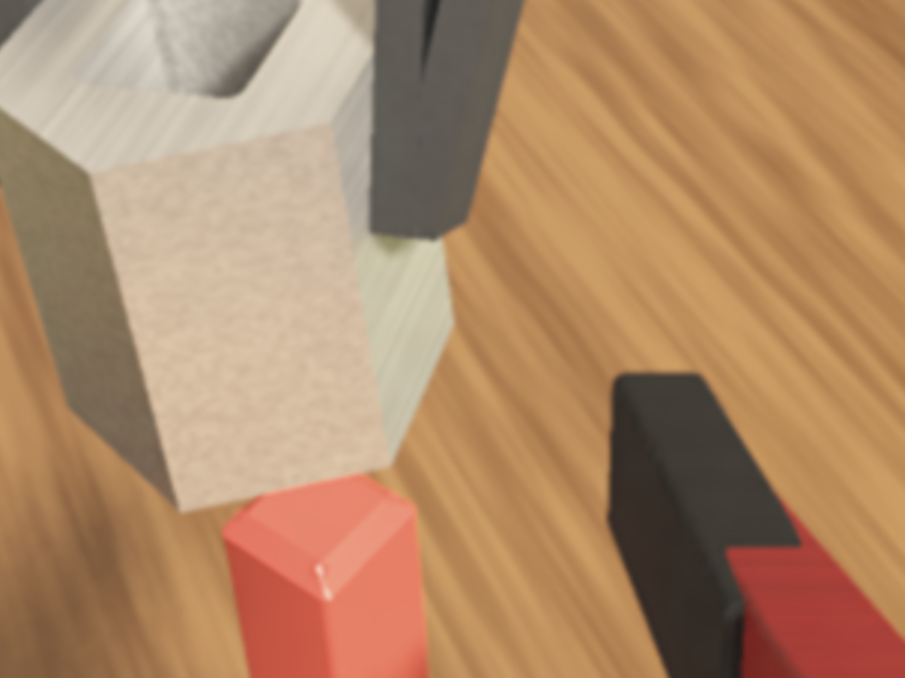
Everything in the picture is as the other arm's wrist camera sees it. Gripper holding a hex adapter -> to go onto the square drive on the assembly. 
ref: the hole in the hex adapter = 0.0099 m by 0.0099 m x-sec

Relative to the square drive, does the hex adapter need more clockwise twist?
Yes.
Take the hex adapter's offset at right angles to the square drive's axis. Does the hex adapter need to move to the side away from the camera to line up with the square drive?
Yes
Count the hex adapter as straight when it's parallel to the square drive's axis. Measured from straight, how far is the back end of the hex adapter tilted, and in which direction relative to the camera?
3°, away from the camera
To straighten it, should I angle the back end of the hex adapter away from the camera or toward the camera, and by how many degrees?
Toward the camera, 3 degrees
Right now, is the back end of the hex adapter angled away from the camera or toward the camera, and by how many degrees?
Away from the camera, 3 degrees
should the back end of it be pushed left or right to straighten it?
right
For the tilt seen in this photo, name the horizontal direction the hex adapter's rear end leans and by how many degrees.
Left, 3°
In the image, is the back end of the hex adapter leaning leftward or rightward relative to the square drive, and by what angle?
Leftward, 3°
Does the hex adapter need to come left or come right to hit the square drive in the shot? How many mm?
Right, 2 mm
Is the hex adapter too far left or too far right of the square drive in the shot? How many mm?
Left, 2 mm
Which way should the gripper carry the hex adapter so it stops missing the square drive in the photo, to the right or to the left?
It should carry it to the right.
